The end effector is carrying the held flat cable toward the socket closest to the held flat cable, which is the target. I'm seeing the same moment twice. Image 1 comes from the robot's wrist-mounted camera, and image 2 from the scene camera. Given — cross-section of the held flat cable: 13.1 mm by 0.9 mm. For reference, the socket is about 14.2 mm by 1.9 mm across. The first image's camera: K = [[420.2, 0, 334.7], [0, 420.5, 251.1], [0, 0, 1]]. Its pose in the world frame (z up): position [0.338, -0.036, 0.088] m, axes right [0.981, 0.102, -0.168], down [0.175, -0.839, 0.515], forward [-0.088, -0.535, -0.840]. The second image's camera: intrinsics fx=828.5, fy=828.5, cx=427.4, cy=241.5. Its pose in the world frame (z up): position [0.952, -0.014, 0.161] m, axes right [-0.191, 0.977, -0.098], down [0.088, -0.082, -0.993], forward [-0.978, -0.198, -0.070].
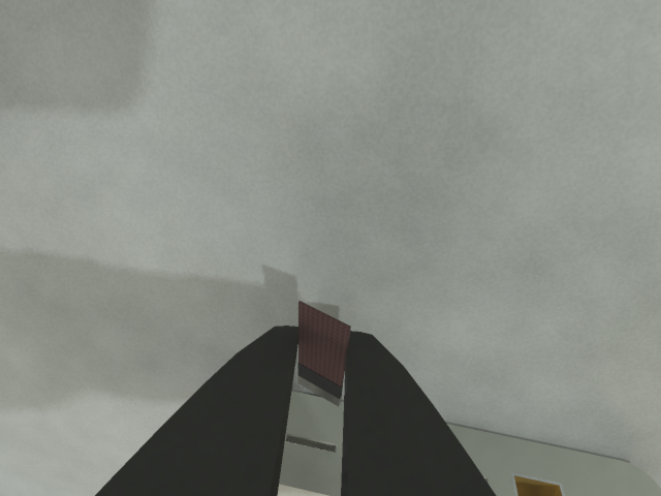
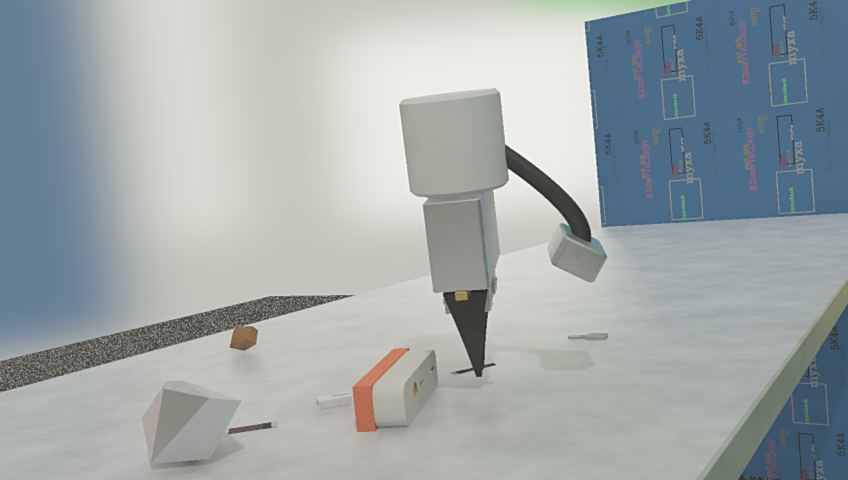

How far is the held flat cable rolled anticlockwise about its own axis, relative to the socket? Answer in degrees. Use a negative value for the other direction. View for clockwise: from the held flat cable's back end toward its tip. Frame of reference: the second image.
-20
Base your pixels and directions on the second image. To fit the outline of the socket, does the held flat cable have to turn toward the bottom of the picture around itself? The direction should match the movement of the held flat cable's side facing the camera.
yes
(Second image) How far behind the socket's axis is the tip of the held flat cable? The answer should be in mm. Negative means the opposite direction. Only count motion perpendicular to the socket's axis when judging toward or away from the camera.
1.1
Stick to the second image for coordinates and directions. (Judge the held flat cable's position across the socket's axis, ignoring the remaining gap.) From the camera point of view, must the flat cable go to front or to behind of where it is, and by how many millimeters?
To front, 1.1 mm
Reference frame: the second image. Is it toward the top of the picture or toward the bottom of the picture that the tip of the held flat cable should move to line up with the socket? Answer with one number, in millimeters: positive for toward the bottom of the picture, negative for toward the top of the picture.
-4.6
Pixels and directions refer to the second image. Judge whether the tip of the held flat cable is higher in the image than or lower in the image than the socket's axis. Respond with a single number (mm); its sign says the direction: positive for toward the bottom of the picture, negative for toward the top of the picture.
4.6
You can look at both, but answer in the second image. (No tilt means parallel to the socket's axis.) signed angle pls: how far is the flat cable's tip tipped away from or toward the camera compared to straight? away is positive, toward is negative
+2°
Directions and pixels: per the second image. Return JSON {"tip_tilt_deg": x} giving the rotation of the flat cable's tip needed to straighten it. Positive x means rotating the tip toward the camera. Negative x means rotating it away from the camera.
{"tip_tilt_deg": 2}
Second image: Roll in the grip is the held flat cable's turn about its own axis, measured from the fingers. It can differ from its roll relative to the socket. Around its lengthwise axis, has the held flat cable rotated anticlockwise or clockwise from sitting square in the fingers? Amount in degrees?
28° clockwise
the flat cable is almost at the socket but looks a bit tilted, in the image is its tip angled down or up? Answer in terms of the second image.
its tip is angled down.
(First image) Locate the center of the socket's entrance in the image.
[310, 442]
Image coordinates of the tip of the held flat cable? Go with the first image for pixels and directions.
[318, 393]
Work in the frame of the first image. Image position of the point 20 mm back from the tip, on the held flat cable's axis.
[321, 351]
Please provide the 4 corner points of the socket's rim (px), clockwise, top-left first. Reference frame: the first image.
[287, 434], [336, 445], [334, 451], [285, 440]
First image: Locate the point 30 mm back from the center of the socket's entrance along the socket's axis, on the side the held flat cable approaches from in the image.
[319, 370]
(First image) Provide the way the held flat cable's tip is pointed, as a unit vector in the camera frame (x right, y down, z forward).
[-0.06, 0.74, 0.67]
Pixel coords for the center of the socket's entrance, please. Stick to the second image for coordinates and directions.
[432, 369]
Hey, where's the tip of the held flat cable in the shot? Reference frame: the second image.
[452, 374]
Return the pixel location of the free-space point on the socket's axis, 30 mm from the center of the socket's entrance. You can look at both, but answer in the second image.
[470, 367]
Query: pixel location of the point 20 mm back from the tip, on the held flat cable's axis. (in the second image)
[477, 368]
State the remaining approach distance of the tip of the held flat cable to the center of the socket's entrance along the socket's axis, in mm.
15.6 mm
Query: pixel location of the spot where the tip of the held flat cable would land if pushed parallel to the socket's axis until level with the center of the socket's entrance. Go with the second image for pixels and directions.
[432, 375]
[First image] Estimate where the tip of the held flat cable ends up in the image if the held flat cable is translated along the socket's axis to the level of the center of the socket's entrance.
[314, 428]
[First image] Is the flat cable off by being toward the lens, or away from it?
Away from the lens, 4.6 mm.
